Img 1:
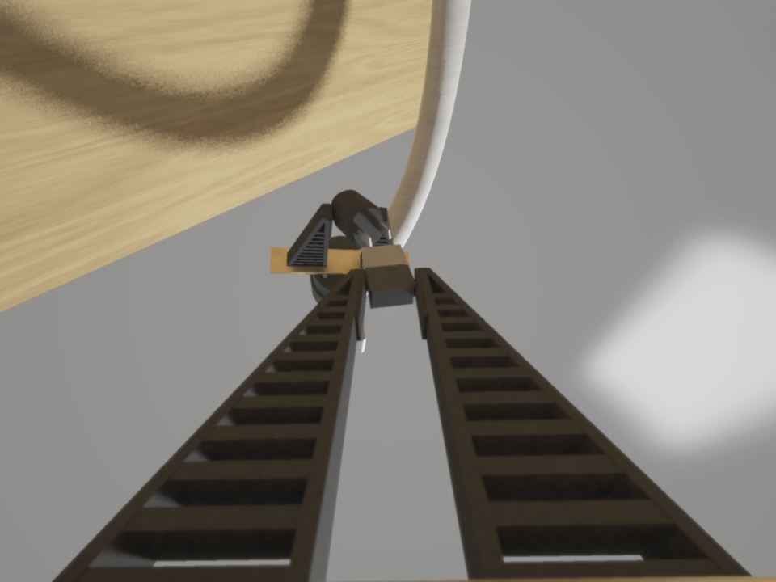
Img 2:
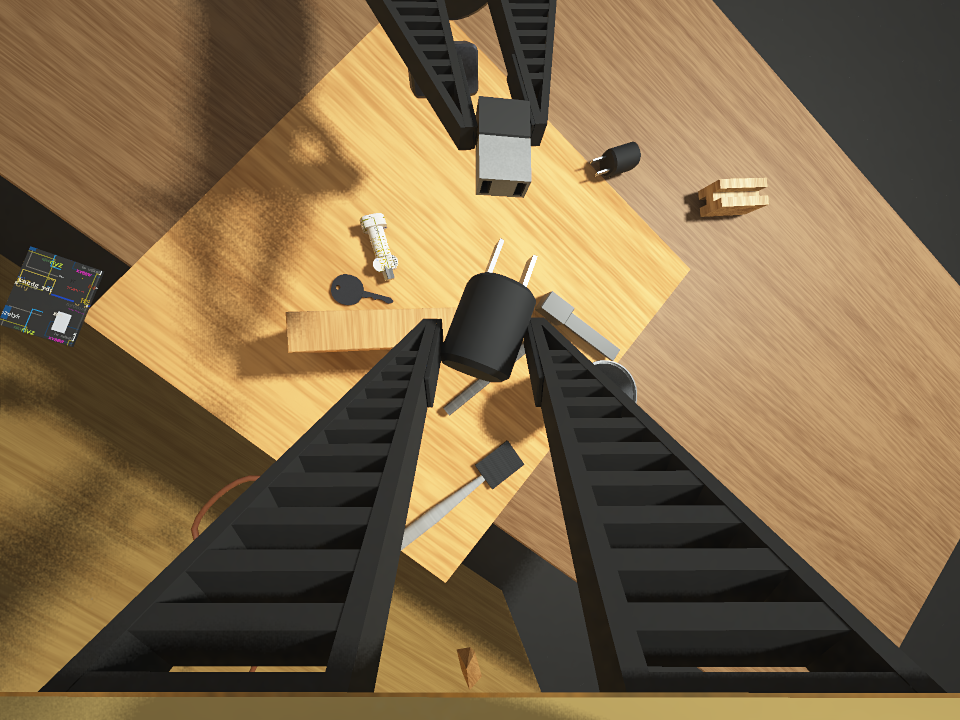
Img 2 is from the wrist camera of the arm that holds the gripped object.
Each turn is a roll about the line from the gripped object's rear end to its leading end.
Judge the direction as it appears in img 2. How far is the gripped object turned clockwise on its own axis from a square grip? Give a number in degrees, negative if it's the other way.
16
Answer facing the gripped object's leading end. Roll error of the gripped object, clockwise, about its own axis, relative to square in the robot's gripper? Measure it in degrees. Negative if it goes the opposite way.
-16
